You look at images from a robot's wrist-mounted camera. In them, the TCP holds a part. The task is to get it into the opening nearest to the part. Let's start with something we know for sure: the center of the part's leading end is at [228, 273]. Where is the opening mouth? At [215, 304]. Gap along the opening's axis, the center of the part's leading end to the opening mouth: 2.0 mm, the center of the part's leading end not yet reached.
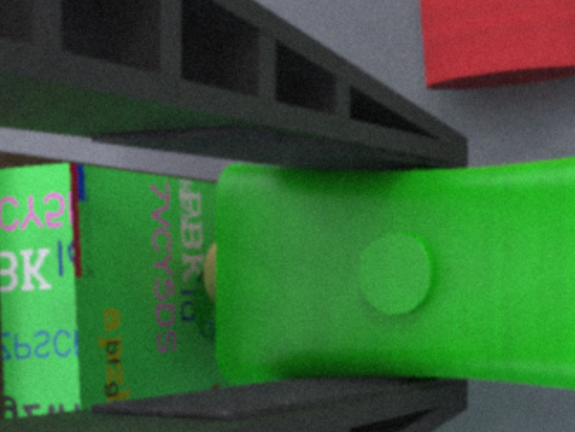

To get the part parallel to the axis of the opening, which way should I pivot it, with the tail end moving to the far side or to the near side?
Far side
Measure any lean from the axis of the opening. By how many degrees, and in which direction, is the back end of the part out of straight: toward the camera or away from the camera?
9°, toward the camera
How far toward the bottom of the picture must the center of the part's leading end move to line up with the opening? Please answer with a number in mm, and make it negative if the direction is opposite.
4
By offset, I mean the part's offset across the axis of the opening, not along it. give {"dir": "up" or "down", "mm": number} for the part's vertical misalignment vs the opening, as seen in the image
{"dir": "up", "mm": 4}
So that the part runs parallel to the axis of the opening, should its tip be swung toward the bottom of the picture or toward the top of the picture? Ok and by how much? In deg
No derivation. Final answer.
Down, 3°
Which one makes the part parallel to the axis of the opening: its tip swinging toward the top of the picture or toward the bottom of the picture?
Down
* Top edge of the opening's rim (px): [213, 264]
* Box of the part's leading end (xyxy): [203, 237, 252, 308]
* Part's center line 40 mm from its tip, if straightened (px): [539, 253]
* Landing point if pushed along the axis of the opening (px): [214, 274]
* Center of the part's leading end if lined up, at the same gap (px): [230, 303]
